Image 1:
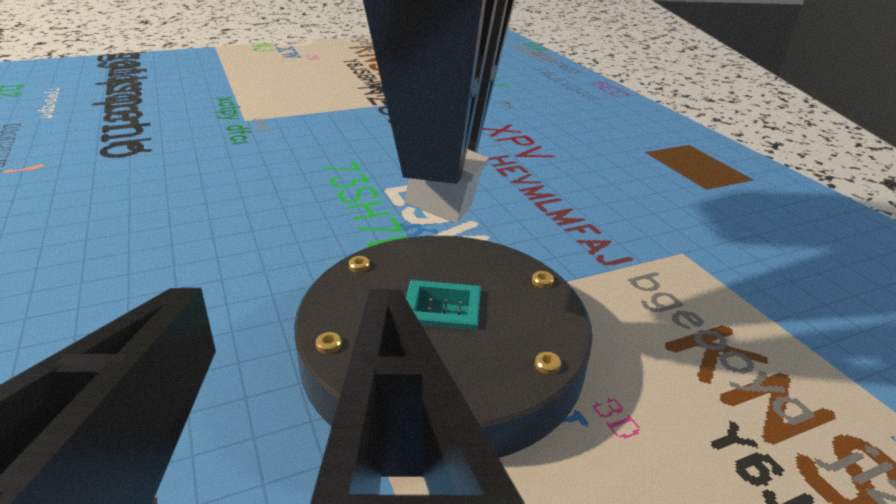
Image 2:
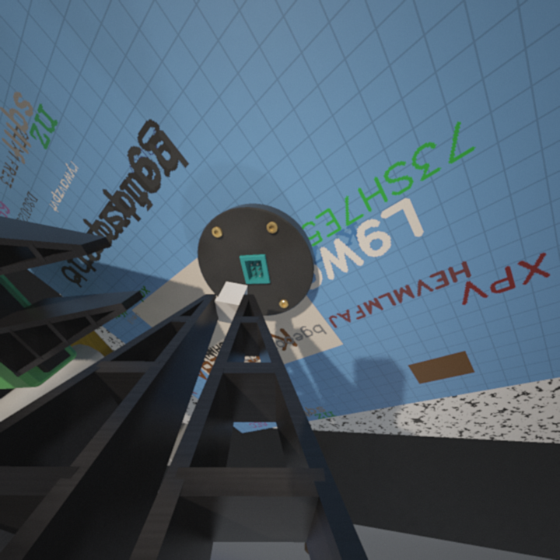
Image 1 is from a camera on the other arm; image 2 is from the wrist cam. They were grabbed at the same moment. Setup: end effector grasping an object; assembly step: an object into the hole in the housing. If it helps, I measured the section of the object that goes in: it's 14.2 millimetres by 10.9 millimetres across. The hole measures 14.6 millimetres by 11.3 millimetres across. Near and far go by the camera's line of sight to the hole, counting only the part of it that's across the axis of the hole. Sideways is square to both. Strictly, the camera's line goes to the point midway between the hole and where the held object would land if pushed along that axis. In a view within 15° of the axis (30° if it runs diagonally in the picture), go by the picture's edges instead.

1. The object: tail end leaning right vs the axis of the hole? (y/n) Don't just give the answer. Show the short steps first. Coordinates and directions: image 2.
Leading end at (237, 292)
10 mm back along its center line: (231, 307)
If it were straight, that would be at (230, 304)
The difference has a component of 2.5 px right
At about 2.06 px/mm, that's 2.5 / 2.06 = 1.2 mm
Its tail end leans asin(1.2 / 10) = 7° that way, so its leading end points left
Answer: Yes
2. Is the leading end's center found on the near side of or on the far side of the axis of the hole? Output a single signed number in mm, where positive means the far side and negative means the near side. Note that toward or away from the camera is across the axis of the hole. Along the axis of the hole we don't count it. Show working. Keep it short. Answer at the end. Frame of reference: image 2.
Image 2: leading end at (237, 292), hole at (254, 270)
Image 1: leading end at (438, 204), hole at (442, 300)
Let g be the gap along the axis, d the offset away from image 2's camera, and s the offset to the right in image 2
s ≈ -1.4 mm
In image 2 it looks 14.9 mm out along the axis: 0.54 g + 0.84 d + 0.01 s = 14.9
In image 1 it looks 23.7 mm out along the axis: 0.79 g - 0.43 d + 0.44 s = 23.7
Solving: g = 30.0 mm, d = -1.5 mm
Answer: -1.5
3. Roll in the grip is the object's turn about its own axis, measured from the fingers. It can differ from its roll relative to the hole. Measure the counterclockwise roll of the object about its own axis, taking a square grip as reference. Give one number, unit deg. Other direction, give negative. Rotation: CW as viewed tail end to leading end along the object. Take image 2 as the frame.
-6
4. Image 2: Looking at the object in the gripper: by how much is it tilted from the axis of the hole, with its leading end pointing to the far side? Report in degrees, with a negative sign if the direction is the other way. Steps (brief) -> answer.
Leading end at (237, 292)
10 mm back along its center line: (231, 307)
If it were straight, that would be at (230, 304)
The difference has a component of 2.2 px to the far side
At about 1.49 px/mm, that's 2.2 / 1.49 = 1.5 mm
Its tail end leans asin(1.5 / 10) = 9° that way, so its leading end points to the near side
Answer: -9
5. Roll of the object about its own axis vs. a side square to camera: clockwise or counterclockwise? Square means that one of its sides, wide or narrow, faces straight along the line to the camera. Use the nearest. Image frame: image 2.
Counterclockwise
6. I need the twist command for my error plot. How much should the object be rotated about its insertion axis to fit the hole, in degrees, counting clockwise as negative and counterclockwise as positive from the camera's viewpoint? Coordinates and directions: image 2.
16°
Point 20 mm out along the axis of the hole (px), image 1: (444, 239)
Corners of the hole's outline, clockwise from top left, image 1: (419, 286), (470, 290), (467, 315), (413, 311)
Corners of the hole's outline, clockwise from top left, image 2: (244, 260), (260, 260), (264, 279), (249, 280)
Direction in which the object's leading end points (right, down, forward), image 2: [0.14, -0.66, 0.74]
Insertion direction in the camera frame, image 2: [0.17, -0.50, 0.85]
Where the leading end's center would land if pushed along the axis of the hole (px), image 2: (254, 267)
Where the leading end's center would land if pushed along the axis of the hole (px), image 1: (435, 300)
